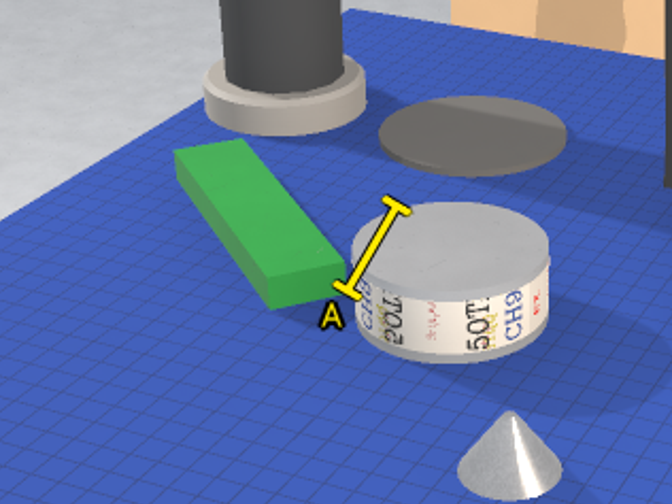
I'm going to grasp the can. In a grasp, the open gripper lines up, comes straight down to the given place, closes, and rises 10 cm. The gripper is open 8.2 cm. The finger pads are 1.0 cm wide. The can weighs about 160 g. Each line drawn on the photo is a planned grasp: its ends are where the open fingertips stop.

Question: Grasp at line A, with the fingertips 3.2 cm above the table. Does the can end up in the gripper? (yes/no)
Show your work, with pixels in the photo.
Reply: Open fingertips: (347, 290) and (396, 205)
Way in: clear.
The fingers overlap it by 0.3 cm from their tips.
They meet a corner or a slope.
That's too steep for friction to hold.
Answer: no
